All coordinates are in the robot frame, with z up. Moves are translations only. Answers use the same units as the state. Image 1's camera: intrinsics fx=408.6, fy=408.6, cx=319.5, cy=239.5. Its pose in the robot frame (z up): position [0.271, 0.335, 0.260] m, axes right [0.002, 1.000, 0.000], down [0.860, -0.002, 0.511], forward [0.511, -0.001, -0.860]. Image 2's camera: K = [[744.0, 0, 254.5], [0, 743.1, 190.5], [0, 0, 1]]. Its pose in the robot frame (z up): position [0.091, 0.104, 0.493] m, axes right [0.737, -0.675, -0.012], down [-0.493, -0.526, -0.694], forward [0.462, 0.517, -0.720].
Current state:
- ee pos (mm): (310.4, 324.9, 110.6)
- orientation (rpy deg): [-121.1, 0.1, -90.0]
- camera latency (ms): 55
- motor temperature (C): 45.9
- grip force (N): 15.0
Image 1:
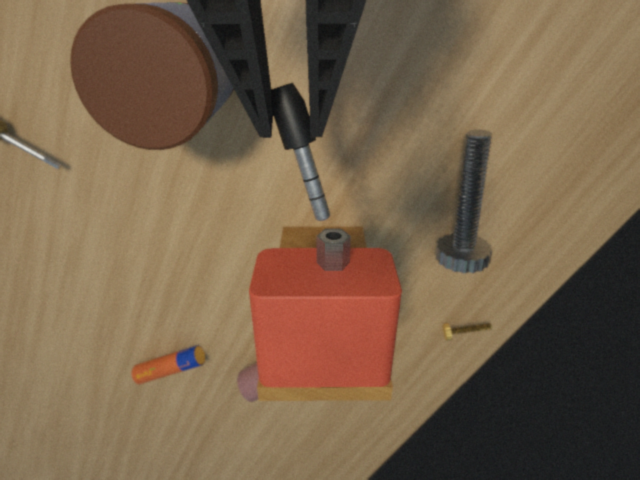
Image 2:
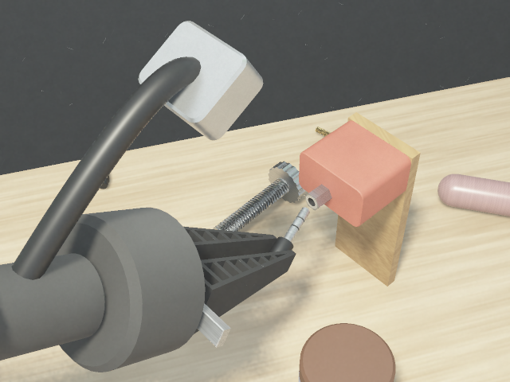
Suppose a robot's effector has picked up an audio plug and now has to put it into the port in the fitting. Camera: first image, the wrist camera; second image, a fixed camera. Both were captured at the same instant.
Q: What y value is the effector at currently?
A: 324.9 mm
